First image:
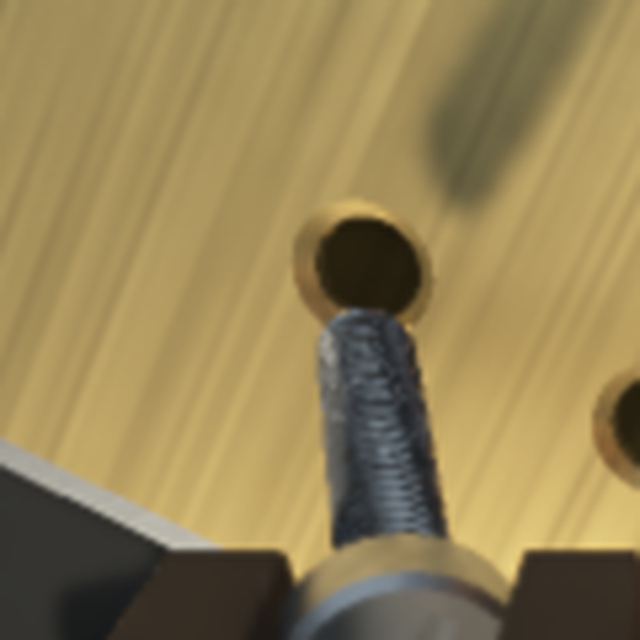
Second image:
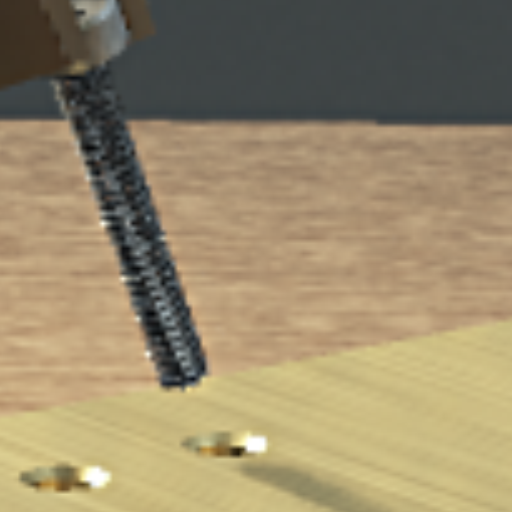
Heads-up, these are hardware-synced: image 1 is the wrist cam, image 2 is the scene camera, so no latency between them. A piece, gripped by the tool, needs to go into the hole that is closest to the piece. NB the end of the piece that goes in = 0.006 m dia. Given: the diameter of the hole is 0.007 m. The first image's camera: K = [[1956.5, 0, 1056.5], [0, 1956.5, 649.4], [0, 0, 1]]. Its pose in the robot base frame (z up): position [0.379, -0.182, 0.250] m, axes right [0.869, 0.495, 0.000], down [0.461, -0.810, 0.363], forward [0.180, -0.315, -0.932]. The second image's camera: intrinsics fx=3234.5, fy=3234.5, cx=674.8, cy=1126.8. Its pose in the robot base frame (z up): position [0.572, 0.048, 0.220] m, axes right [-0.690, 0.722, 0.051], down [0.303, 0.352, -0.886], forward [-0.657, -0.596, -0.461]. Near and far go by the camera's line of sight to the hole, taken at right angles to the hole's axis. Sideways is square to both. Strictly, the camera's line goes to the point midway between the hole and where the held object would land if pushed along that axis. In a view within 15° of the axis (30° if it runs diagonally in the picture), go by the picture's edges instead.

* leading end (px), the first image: [366, 350]
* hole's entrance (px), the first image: [362, 271]
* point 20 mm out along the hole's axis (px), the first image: [245, 336]
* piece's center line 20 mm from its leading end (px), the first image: [384, 483]
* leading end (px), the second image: [184, 377]
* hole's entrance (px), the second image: [224, 444]
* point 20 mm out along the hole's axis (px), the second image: [222, 259]
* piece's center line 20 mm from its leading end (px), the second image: [127, 211]
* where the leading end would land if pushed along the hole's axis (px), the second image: [186, 445]
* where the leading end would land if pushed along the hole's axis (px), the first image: [403, 325]
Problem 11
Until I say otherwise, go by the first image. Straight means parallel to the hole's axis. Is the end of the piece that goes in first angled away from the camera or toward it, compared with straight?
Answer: away
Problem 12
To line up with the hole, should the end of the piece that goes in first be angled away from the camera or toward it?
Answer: toward
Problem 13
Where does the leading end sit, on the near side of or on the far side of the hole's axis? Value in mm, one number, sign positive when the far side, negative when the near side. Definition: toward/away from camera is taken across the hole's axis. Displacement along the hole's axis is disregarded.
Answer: -0.2
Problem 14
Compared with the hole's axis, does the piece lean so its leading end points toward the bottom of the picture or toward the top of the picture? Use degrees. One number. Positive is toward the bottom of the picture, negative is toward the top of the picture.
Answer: -18
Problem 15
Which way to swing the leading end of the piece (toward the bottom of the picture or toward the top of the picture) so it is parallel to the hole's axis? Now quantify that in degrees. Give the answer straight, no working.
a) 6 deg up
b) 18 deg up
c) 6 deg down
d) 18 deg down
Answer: d
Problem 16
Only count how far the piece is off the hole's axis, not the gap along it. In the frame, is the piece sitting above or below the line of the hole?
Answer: Below
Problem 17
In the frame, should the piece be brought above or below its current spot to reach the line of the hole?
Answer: Above
